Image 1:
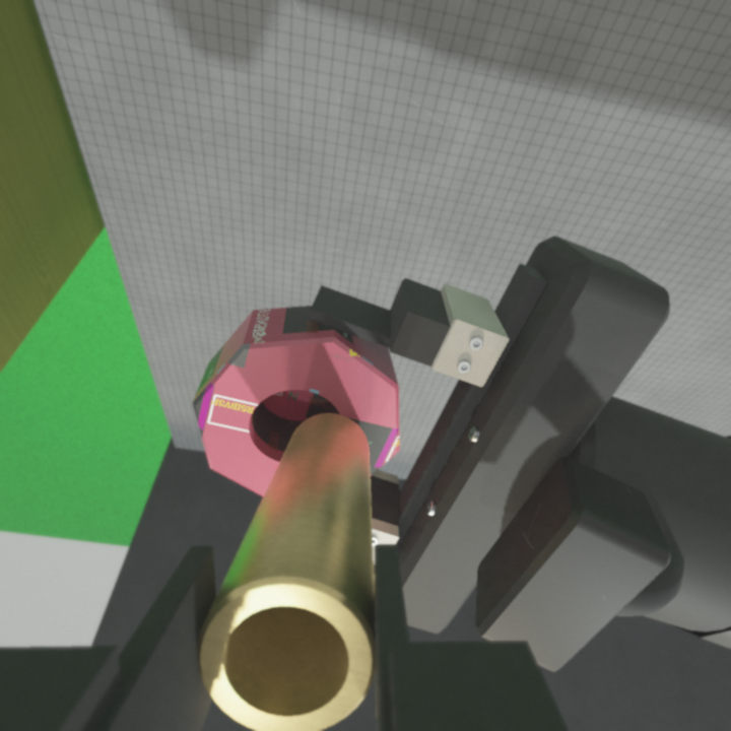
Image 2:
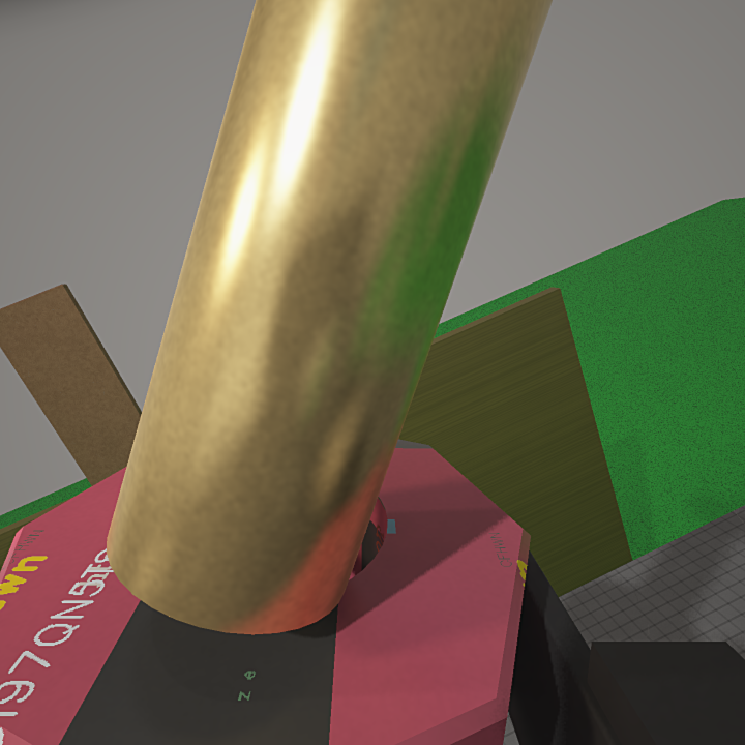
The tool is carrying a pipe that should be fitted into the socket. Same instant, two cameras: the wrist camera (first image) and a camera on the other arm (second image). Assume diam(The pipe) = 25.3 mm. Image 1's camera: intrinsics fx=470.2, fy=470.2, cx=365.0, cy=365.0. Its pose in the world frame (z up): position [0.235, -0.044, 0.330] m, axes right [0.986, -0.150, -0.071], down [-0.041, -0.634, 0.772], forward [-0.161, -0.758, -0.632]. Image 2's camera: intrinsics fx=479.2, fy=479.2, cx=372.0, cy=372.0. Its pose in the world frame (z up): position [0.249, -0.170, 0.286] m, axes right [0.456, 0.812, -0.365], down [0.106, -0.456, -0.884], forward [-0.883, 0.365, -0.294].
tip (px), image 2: (235, 549)
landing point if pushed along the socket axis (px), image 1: (328, 442)
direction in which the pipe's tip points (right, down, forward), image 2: [-0.32, 0.94, 0.13]
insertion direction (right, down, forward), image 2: [-0.02, 0.94, 0.33]
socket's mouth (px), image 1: (296, 428)
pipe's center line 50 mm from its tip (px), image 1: (312, 535)
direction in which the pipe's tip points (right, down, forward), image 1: [0.00, -0.17, 0.99]
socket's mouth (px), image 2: (278, 519)
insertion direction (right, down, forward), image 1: [-0.09, -0.50, 0.86]
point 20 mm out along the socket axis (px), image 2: (270, 380)
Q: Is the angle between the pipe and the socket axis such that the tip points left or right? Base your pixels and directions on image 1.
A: right
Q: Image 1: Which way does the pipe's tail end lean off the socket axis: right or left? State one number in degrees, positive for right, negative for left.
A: -6
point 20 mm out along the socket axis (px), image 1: (293, 473)
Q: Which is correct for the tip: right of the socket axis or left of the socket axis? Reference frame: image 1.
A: right
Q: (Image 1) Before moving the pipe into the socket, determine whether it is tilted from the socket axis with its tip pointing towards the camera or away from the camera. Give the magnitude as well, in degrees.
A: away, 20°
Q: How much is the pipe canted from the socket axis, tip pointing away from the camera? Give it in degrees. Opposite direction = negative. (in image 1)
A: 20
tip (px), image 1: (329, 452)
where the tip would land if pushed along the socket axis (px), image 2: (239, 583)
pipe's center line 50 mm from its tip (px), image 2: (383, 81)
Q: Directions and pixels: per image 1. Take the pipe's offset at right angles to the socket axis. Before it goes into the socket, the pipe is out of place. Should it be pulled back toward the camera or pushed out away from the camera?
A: Pulled back
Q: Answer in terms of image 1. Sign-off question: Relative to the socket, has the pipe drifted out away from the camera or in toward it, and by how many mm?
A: Out away from the camera, 5.5 mm
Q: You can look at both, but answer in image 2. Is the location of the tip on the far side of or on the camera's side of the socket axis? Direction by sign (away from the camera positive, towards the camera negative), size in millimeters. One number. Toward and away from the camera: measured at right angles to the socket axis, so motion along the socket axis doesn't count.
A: -10.5
